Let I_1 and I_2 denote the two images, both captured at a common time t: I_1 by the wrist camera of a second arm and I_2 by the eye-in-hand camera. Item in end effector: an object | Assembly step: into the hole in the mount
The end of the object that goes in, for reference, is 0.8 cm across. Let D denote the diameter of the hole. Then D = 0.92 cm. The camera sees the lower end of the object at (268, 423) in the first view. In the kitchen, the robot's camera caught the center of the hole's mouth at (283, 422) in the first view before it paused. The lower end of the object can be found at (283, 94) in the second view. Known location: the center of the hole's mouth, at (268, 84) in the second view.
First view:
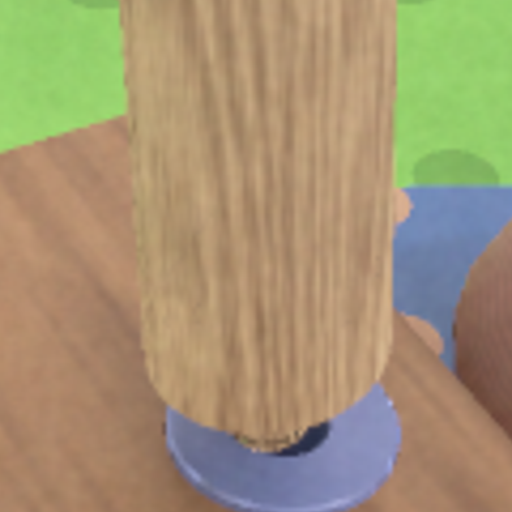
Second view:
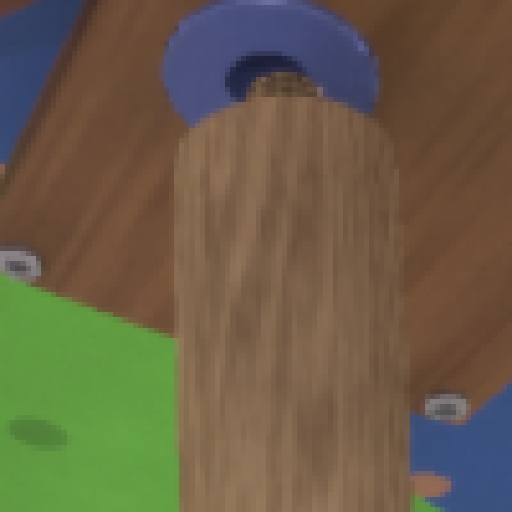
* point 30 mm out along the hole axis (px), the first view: (329, 127)
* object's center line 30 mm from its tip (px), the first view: (260, 137)
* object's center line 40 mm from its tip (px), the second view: (293, 434)
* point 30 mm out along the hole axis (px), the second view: (235, 310)
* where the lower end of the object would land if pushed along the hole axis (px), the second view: (284, 90)
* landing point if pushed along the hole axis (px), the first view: (268, 428)
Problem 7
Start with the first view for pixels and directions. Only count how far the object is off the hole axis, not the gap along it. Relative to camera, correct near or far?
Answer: Far
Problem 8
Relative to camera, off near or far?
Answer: Near
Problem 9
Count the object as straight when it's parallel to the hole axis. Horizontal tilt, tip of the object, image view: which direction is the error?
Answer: Right
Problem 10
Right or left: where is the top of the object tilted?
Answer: left
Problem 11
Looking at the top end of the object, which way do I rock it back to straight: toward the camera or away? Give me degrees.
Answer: Away from the camera, 3°
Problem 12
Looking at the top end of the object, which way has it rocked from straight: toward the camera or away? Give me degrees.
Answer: Toward the camera, 3°
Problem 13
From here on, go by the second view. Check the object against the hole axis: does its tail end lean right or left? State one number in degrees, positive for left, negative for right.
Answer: -7
